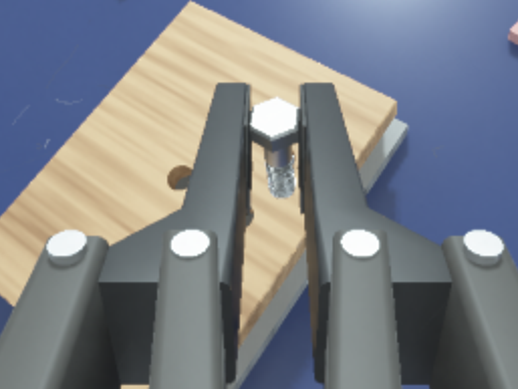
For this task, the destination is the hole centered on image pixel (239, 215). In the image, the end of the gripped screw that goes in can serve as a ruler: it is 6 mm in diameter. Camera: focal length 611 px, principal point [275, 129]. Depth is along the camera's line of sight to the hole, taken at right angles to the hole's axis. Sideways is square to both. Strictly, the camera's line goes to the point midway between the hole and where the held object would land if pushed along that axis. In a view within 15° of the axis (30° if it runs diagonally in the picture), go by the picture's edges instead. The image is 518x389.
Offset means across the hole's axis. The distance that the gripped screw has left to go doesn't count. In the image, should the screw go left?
Yes
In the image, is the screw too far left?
No
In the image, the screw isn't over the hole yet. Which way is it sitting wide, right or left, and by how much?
Right, 11.6 mm
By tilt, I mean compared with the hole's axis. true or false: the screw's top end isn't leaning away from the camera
false
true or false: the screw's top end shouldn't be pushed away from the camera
true
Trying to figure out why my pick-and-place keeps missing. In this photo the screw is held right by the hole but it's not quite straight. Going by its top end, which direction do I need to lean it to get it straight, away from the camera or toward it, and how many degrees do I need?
Toward the camera, 7°
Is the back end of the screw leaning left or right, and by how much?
Right, 9°
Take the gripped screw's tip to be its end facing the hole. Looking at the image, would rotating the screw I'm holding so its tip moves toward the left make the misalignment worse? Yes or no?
Yes
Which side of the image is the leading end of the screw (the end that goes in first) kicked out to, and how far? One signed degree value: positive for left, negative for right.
9°
